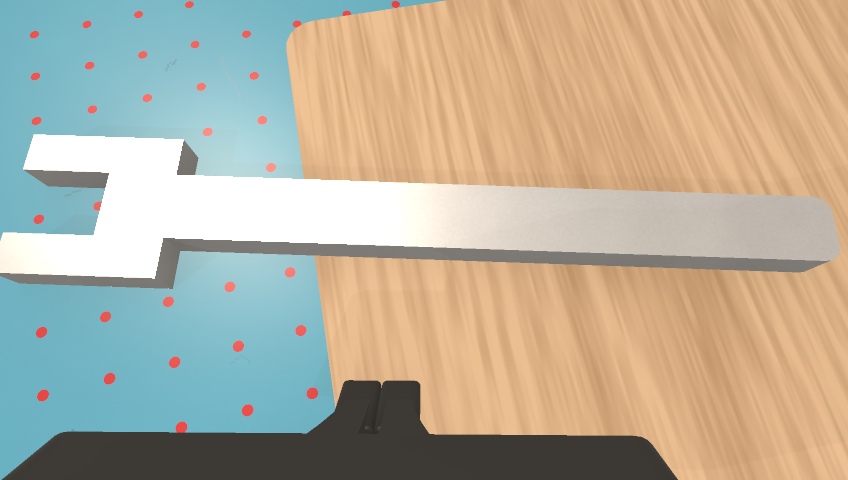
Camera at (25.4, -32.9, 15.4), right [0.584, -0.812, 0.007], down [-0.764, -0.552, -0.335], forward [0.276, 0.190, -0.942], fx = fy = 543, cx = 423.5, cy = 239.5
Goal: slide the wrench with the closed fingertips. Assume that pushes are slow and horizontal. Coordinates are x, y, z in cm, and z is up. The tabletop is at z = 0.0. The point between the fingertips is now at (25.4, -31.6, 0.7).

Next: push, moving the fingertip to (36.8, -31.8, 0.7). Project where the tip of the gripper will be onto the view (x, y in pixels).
(604, 100)

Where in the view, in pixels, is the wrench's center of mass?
(385, 220)

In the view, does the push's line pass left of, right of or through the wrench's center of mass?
Right of it

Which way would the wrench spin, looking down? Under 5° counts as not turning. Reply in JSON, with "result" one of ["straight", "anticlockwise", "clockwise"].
{"result": "anticlockwise"}
